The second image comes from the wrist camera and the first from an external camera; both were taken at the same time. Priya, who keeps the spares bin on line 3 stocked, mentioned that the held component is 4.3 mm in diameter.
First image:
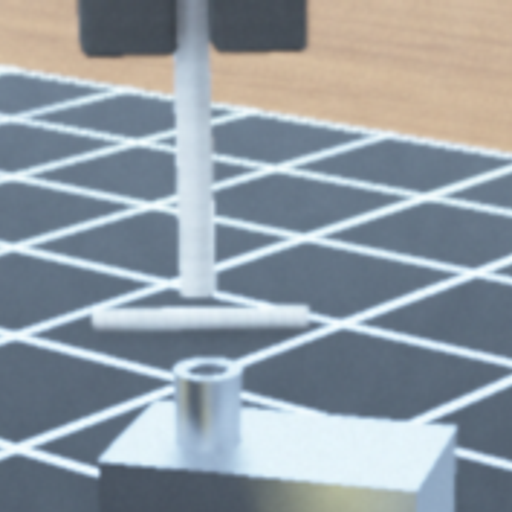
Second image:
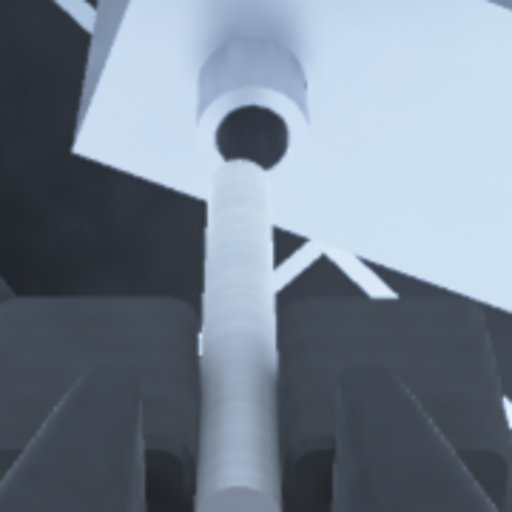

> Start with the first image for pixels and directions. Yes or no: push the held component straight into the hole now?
No. Swing the held component's tail end 6 degrees closer to the camera, pivoting on its tip. Shift the held component 1.0 mm right and 0.6 mm closer to the camera. Then slide it straight in.
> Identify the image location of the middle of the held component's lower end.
x=198, y=293
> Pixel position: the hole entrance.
x=207, y=369
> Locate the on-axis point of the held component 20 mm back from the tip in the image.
x=193, y=126
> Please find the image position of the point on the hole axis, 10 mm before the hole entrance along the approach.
x=206, y=290
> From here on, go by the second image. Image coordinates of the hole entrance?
x=252, y=140
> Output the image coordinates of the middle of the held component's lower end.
x=239, y=189
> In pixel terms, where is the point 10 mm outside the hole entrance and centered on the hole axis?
x=253, y=202
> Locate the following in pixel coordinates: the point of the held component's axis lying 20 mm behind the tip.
x=239, y=308
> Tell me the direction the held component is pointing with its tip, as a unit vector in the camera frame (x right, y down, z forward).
[0.00, -0.49, 0.87]
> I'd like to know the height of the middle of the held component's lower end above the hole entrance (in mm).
9.4
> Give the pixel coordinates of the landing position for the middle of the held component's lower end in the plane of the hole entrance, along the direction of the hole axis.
x=239, y=131
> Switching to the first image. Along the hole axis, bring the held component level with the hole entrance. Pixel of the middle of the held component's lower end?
x=199, y=367
